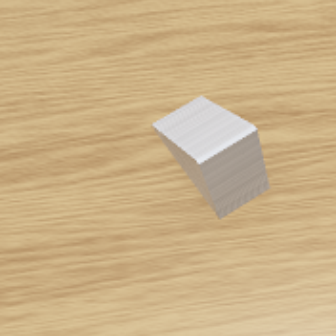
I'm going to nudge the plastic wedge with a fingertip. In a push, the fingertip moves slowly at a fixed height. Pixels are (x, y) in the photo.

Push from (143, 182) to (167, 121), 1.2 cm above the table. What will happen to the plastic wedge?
It slides, and turns clockwise by about 15° (seen from above).

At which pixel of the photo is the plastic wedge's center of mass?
(214, 151)

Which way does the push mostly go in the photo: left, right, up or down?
up
